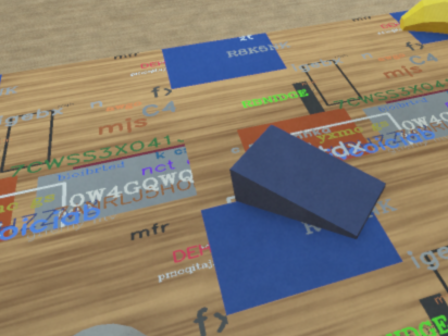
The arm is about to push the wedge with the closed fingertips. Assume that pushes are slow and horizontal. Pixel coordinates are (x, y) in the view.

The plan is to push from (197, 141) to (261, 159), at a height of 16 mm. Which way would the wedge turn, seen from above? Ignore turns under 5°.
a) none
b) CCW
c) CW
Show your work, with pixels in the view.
In the view, it goes mostly right.
The center of mass is at (295, 178). Projected to the push's height, it's at (295, 169).
The push's line passes through the center of mass.
Pushing right, through the center of mass, slides it with almost no turn.
Answer: a
